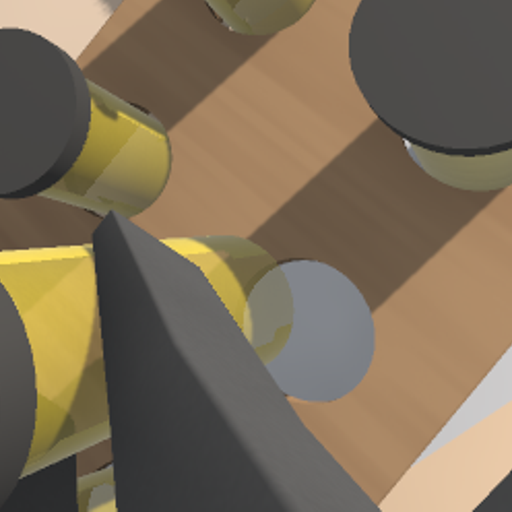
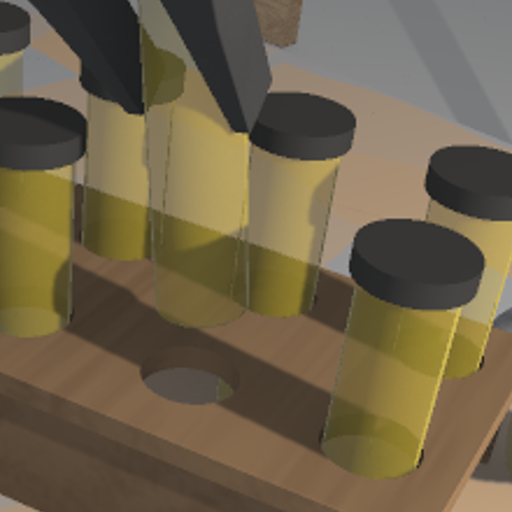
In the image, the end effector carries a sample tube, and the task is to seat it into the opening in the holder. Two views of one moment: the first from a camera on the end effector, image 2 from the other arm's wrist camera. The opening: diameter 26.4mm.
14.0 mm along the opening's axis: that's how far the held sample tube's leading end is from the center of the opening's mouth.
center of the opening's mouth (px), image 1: (302, 329)
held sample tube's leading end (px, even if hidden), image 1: (229, 302)
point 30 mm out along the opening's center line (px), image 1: (266, 328)
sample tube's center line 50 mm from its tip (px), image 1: (106, 333)
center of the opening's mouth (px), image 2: (190, 374)
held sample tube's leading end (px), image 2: (202, 307)
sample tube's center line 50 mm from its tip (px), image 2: (196, 119)
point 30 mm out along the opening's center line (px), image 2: (201, 274)
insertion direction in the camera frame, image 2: [-0.11, 0.77, 0.63]
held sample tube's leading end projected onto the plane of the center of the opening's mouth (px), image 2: (196, 352)
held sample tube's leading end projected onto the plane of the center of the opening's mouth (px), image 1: (248, 304)
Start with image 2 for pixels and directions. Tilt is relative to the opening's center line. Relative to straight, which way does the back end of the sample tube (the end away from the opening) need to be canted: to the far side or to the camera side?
Camera side
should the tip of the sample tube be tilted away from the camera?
yes
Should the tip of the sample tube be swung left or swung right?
It should be swung left.
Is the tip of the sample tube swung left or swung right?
It's swung right.
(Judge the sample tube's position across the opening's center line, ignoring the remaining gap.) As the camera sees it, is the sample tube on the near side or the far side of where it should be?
the far side
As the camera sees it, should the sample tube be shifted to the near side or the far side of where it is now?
the near side
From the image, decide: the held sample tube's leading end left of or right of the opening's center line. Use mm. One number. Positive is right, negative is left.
+1.1
